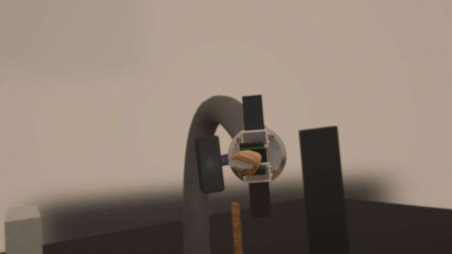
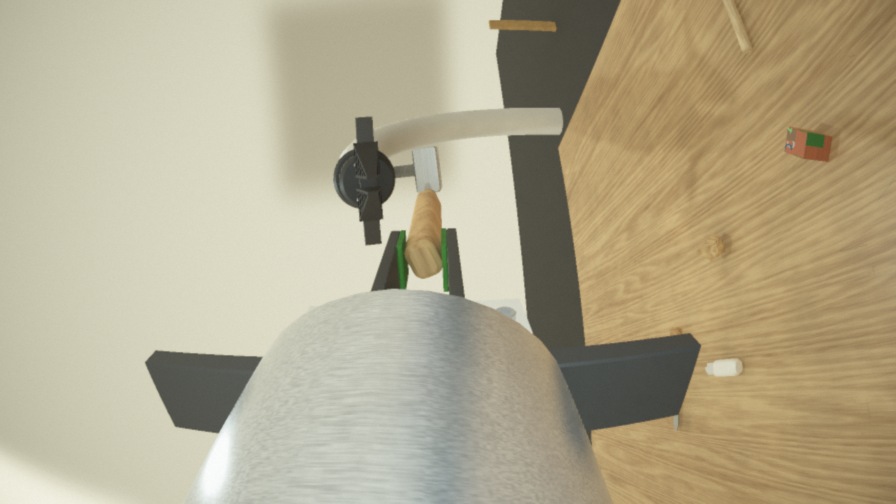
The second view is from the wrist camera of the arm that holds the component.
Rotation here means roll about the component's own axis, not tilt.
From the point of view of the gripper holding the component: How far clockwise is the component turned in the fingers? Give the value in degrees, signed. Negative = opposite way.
-22
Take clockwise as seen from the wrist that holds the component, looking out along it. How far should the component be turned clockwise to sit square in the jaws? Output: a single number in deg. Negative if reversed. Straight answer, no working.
22
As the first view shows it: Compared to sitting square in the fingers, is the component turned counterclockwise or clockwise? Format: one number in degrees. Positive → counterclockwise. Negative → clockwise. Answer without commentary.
-22
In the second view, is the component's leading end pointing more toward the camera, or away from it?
Away
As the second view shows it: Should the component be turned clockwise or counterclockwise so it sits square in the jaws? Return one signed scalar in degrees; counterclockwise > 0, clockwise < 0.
-22
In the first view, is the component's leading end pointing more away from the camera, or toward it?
Toward
